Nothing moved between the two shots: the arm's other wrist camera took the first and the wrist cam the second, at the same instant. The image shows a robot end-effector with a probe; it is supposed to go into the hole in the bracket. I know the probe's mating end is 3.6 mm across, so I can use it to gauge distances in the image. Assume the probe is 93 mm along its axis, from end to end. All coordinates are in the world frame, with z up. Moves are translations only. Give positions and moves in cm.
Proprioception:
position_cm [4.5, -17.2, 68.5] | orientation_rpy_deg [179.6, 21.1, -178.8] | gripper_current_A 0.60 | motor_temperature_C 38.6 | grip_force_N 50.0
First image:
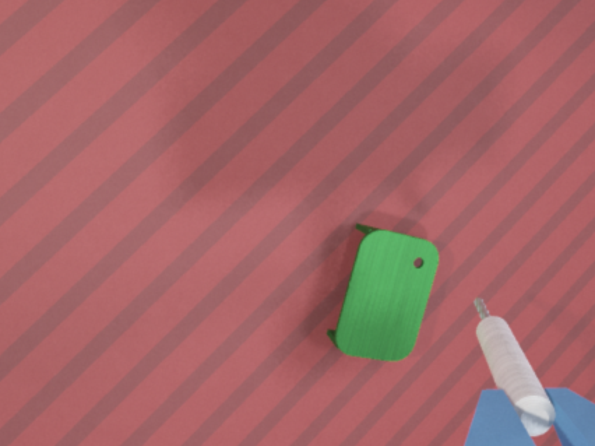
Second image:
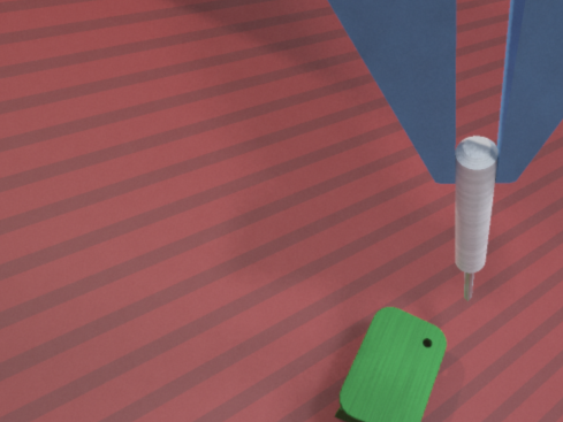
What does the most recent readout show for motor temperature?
38.6 C

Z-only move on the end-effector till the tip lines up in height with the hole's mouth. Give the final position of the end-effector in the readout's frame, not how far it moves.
[4.5, -17.2, 62.6]

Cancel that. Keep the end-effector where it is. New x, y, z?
[4.5, -17.2, 68.5]
